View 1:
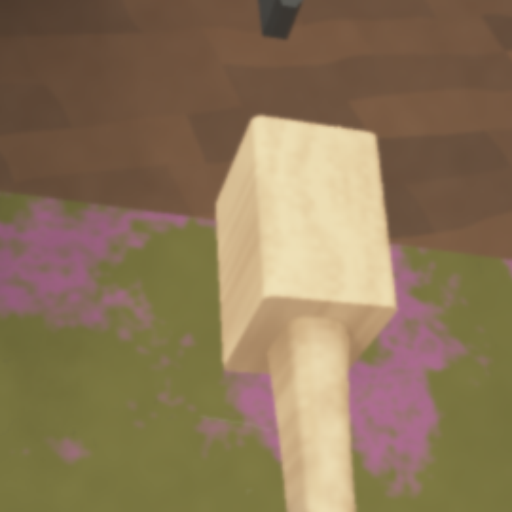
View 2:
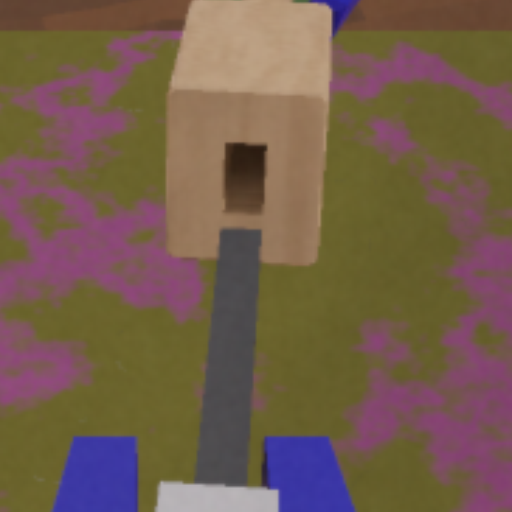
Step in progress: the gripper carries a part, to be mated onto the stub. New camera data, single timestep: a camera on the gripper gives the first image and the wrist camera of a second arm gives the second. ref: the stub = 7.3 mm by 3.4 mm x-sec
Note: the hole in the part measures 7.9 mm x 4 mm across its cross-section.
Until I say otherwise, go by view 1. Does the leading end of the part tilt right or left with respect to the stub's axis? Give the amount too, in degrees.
Right, 2 degrees
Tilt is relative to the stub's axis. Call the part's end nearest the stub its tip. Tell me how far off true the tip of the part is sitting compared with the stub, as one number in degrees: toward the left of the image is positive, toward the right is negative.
-2°
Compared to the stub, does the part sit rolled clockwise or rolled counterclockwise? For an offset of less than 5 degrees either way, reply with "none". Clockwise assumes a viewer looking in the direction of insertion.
none
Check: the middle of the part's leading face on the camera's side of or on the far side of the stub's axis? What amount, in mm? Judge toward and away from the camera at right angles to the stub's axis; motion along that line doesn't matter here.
Far side, 4 mm
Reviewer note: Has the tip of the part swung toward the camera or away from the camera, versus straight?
The tip has swung 2° toward the camera.
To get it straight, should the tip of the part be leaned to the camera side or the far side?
Lean it 2° to the far side.
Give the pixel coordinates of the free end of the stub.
(283, 22)
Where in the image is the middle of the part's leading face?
(292, 170)
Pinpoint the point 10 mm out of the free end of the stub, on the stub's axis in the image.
(291, 82)
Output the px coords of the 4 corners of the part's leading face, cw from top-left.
(253, 112), (378, 132), (326, 219), (214, 206)
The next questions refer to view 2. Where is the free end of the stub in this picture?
(239, 259)
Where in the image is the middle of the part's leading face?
(244, 179)
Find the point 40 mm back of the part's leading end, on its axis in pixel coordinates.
(264, 26)
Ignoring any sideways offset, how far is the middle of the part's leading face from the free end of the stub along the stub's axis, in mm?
20 mm
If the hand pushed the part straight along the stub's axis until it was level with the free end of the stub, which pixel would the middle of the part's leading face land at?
(234, 297)
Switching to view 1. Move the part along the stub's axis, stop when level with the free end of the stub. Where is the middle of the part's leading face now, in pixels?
(276, 45)
